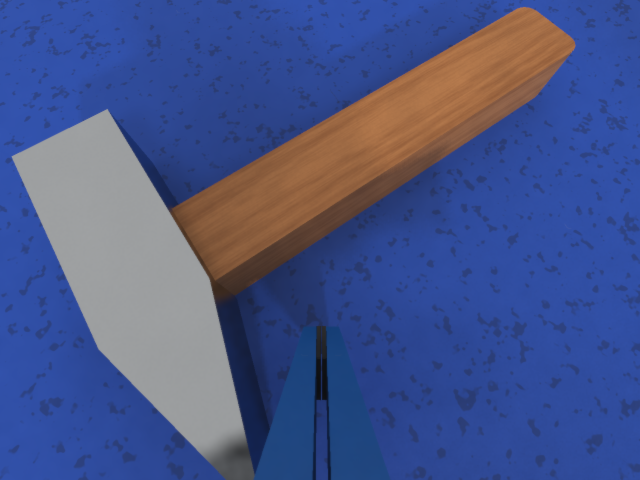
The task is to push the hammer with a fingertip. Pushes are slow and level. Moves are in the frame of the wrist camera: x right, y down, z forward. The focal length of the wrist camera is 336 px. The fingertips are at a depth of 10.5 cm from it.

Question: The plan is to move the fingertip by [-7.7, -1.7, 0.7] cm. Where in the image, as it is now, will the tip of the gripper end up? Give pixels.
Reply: [89, 286]

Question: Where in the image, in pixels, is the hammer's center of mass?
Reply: [173, 255]

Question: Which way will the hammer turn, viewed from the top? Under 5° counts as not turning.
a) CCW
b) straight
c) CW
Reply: c

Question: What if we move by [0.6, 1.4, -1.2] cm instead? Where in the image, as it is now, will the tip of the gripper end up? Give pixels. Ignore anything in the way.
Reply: [343, 409]
